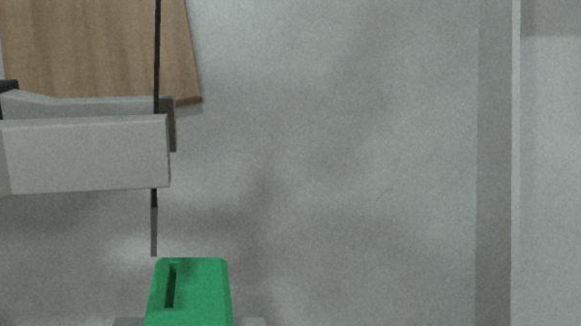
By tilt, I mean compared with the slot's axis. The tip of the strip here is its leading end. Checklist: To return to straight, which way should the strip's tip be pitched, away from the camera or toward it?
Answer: The tip should be pitched 2° away from the camera.
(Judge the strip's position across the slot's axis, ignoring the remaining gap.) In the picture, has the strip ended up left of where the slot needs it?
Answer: Yes
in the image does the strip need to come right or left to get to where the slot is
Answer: right
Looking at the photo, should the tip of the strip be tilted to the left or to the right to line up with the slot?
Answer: To the right.
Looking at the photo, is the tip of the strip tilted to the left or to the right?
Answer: To the left.
